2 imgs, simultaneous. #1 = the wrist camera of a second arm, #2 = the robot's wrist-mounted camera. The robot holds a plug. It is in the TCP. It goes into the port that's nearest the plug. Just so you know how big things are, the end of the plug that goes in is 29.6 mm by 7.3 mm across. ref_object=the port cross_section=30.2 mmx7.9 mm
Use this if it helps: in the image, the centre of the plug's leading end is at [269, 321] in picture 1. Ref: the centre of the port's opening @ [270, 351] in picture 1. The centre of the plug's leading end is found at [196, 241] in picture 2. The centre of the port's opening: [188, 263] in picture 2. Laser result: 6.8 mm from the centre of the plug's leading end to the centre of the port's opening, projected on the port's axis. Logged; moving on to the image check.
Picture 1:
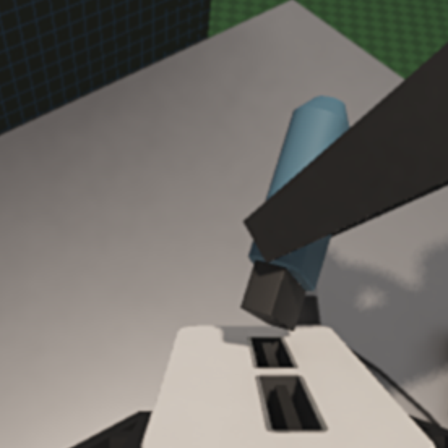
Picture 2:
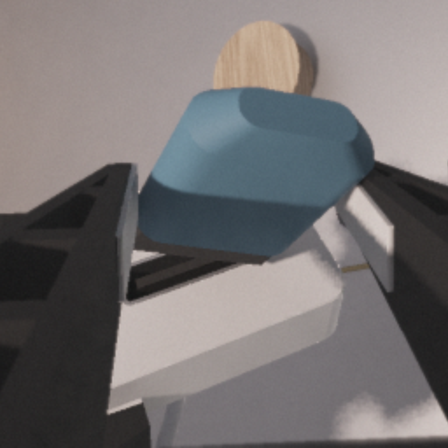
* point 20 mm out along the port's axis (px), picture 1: [270, 266]
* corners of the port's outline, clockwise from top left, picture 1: [250, 337], [280, 337], [294, 367], [257, 368]
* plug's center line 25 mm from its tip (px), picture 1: [300, 221]
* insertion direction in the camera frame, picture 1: [0.01, 0.99, 0.17]
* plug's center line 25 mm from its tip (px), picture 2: [238, 190]
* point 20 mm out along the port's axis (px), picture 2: [187, 205]
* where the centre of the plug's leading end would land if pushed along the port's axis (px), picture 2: [197, 260]
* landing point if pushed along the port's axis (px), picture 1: [269, 348]
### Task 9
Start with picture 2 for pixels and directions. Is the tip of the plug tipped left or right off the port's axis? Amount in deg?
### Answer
left, 18°
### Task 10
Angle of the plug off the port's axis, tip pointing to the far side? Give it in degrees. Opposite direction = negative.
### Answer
+13
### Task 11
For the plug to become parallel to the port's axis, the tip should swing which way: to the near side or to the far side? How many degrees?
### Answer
near side, 13°
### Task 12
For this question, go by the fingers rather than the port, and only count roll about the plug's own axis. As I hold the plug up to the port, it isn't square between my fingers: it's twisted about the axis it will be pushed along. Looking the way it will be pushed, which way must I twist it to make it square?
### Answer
Counterclockwise
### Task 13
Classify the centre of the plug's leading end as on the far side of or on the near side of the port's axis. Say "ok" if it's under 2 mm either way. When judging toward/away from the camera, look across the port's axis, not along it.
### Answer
ok
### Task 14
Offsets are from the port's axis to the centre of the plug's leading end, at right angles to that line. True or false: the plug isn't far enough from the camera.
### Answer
False
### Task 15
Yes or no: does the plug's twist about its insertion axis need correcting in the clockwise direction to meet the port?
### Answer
No
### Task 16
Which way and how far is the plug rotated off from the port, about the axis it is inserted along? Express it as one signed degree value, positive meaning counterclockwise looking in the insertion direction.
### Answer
-19°
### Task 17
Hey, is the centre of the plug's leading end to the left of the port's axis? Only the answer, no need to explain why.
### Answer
no
